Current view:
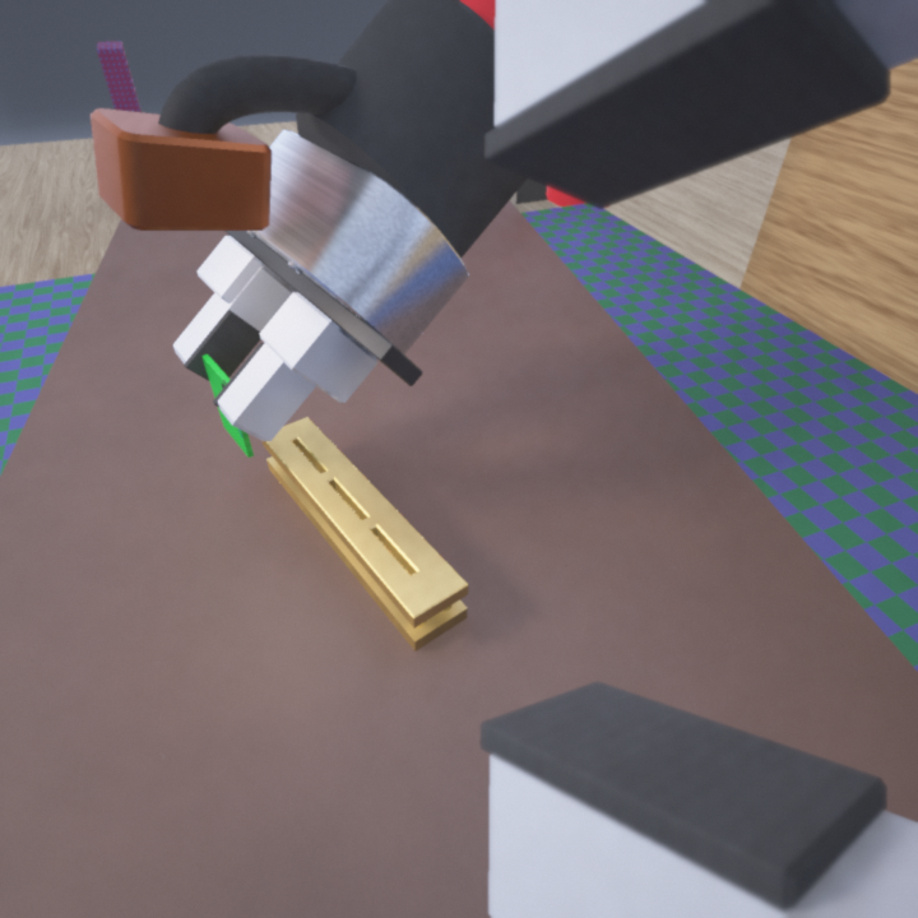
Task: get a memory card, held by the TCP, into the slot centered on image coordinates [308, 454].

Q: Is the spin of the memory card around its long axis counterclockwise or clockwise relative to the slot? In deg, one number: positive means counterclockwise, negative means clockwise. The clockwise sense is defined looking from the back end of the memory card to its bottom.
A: 0
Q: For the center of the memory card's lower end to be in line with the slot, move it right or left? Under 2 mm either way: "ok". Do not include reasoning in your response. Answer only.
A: right
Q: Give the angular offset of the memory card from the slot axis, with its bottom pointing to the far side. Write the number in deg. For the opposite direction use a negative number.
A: -1
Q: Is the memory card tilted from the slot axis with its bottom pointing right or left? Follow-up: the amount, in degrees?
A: right, 1°
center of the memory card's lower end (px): x=238, y=441
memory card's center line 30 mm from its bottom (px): x=218, y=373
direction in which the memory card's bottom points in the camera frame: [0.01, 0.76, 0.64]
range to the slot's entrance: 24.7 cm
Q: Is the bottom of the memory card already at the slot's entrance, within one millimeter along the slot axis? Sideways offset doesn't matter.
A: no
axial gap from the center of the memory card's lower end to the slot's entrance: 7 mm
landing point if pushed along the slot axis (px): x=242, y=455
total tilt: 2°
